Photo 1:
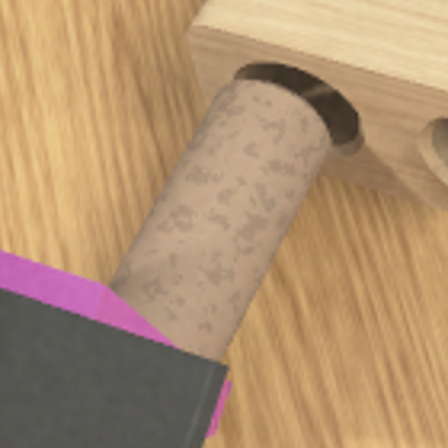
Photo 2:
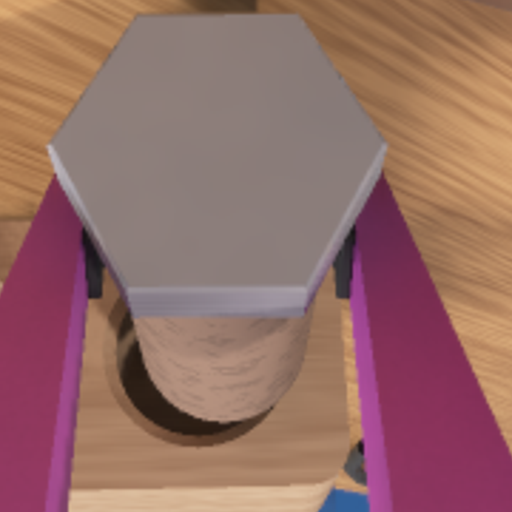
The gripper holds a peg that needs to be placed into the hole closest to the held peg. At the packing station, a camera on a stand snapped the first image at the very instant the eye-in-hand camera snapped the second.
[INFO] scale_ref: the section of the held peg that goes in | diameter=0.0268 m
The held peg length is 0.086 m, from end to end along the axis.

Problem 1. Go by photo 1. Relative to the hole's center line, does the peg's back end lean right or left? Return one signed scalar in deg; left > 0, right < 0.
-0.8

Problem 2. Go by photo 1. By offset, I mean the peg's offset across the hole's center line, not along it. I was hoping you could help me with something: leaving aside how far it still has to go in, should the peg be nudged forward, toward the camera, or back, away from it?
forward

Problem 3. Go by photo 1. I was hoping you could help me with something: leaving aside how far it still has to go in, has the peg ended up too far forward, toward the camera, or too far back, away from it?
back

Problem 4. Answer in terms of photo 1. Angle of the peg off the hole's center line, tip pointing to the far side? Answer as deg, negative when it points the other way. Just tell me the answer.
-0.1
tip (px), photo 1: [277, 115]
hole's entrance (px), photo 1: [298, 111]
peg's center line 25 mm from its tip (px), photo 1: [227, 207]
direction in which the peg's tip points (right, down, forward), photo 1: [0.38, -0.73, 0.56]
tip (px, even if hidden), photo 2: [223, 338]
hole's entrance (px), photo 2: [197, 346]
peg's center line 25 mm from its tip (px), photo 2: [222, 296]
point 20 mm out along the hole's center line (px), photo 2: [195, 316]
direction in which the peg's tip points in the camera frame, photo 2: [0.01, 0.50, 0.86]
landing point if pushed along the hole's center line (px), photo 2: [223, 340]
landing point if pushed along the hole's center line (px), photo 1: [280, 108]
